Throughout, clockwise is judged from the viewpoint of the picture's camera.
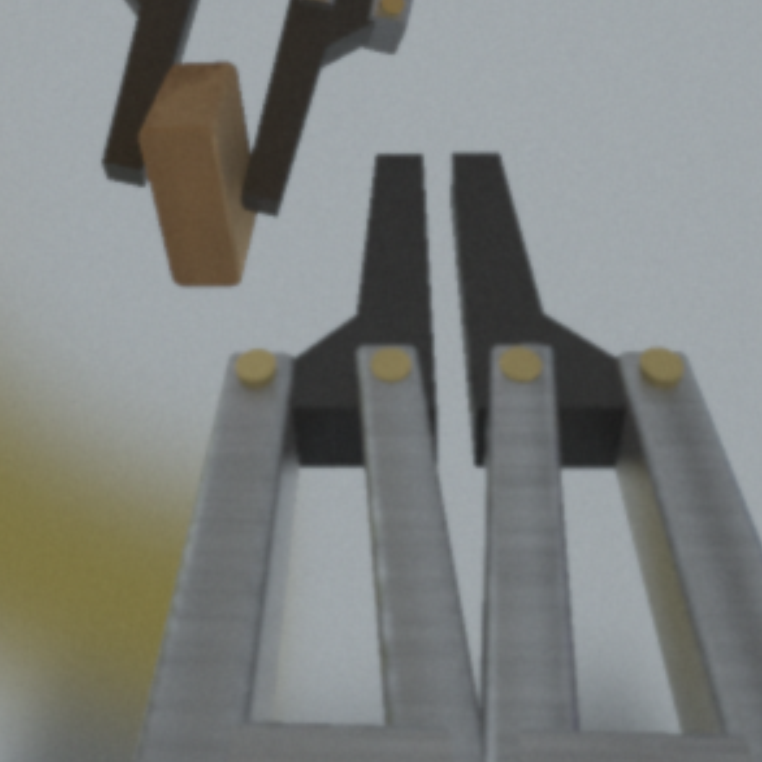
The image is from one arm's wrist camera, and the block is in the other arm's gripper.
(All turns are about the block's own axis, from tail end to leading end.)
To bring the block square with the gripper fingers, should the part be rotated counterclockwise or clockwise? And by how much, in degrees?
clockwise, 17.0°

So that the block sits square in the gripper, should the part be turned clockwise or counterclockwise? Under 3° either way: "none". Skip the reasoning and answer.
clockwise
